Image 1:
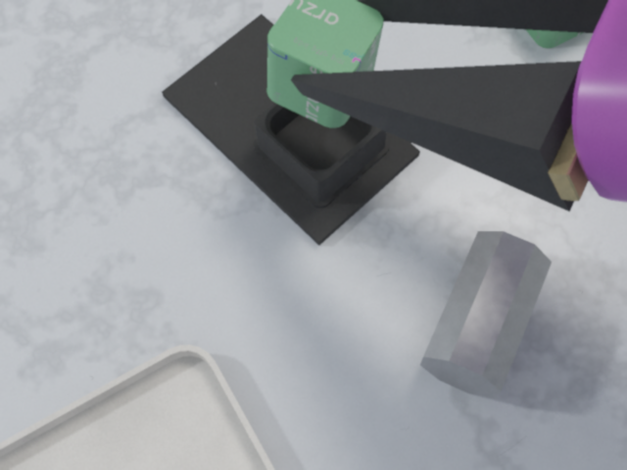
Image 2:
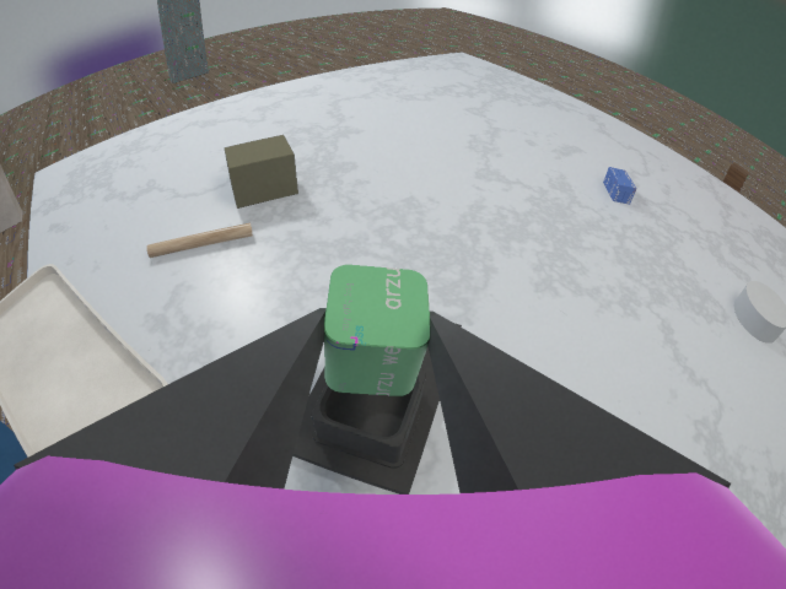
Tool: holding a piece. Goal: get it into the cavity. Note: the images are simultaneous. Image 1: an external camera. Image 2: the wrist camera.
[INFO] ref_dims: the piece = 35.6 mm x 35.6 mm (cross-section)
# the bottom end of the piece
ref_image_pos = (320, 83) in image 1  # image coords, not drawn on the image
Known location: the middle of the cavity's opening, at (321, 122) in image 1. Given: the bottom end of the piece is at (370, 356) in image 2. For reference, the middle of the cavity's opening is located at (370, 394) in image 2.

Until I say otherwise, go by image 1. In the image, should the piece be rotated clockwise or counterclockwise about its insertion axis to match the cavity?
clockwise
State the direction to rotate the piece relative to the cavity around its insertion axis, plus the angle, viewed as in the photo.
clockwise, 18°
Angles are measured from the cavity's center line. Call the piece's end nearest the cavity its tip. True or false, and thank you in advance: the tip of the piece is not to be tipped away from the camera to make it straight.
False
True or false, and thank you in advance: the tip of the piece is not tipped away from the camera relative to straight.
True
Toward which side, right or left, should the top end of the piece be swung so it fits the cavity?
left
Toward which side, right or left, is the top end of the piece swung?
right
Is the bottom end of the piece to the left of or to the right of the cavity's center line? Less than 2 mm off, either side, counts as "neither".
neither
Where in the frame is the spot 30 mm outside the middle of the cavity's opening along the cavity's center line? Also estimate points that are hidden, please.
(320, 84)
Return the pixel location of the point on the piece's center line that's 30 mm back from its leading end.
(325, 36)
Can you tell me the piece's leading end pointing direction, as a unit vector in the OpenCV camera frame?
[-0.06, 0.42, 0.90]
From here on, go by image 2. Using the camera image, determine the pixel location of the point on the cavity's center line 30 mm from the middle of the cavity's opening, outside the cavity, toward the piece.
(370, 358)
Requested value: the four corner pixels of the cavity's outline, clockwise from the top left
(348, 353), (418, 374), (395, 439), (319, 413)
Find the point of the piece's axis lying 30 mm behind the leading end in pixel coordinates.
(377, 311)
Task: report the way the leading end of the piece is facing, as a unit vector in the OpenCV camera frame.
[-0.12, 0.65, 0.75]
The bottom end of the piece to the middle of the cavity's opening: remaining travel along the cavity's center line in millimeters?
31.4 mm
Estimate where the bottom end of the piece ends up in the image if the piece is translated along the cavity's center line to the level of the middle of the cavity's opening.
(370, 394)
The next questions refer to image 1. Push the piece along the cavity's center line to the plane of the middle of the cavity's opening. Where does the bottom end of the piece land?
(321, 122)
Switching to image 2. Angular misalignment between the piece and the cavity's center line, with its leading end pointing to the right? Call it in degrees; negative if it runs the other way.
-4
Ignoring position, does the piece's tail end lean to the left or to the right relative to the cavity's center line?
Right
